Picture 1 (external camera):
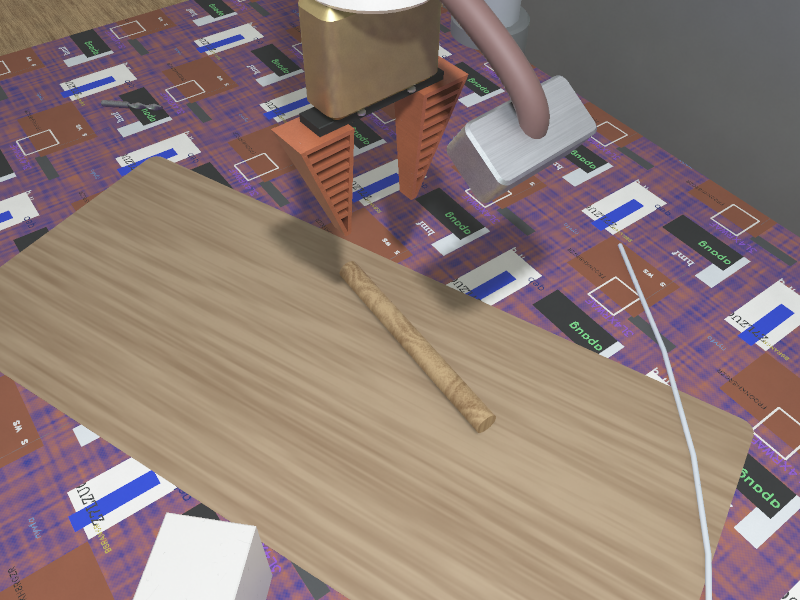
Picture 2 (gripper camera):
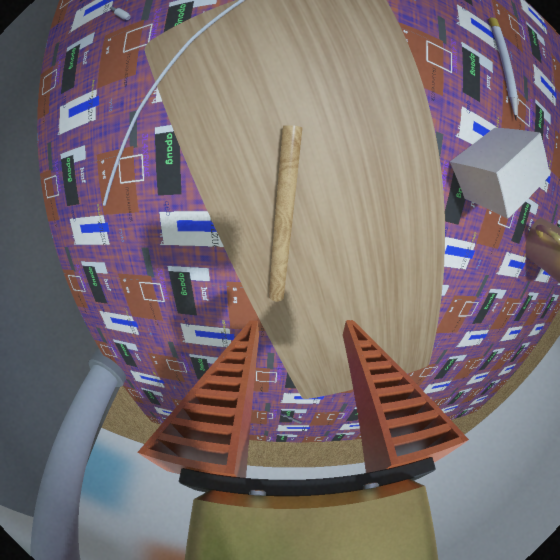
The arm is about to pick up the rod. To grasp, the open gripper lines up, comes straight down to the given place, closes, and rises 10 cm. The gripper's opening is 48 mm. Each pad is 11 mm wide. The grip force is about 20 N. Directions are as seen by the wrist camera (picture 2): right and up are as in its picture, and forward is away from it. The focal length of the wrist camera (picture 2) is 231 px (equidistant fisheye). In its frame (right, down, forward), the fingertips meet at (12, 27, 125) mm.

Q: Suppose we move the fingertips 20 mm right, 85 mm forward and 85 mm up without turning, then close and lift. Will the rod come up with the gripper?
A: No.
